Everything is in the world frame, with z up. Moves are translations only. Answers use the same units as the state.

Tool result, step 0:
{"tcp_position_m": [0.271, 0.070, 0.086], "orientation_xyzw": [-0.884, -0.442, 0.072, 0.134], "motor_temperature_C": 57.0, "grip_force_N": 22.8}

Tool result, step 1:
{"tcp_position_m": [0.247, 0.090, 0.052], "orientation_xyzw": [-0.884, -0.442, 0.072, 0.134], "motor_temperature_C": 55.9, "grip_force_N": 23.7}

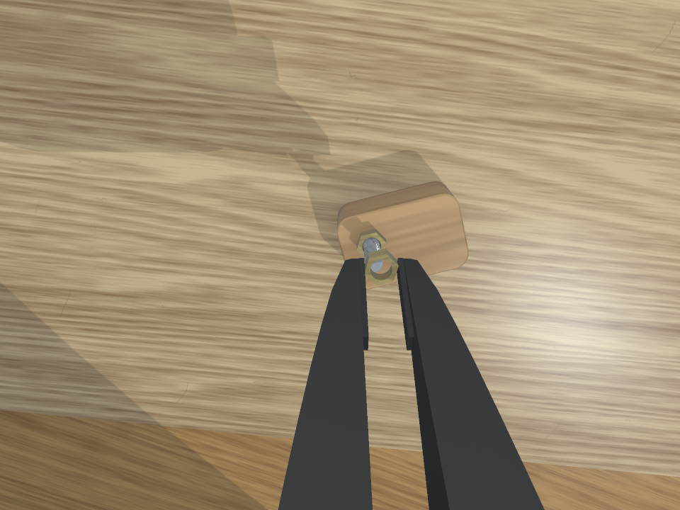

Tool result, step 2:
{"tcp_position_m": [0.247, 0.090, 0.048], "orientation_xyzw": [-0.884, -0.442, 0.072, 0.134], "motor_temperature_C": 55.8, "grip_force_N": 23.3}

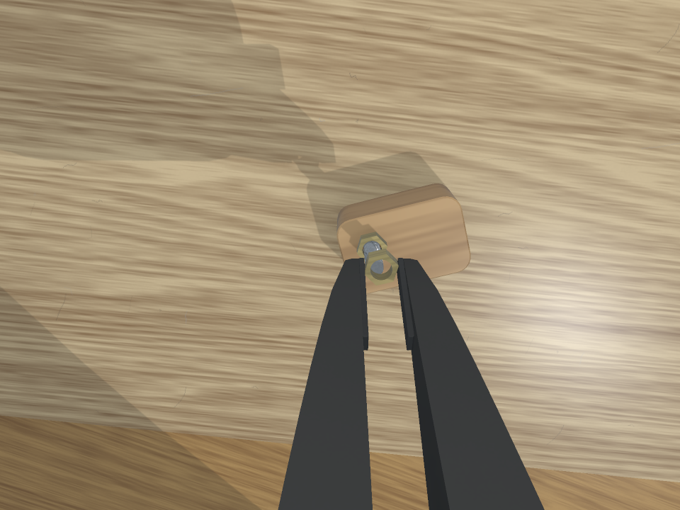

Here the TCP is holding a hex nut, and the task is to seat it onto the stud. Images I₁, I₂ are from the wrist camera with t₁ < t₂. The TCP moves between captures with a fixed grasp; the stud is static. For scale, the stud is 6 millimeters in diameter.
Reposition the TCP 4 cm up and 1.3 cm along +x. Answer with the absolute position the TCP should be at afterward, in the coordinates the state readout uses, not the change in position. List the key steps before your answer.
Now at [0.247, 0.090, 0.048]
Move by [0.013, 0.000, 0.040]
x: 0.247 + 0.013 = 0.260
y: 0.090 + 0.000 = 0.090
z: 0.048 + 0.040 = 0.088
So: [0.260, 0.090, 0.088]
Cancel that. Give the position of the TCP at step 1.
[0.247, 0.090, 0.052]
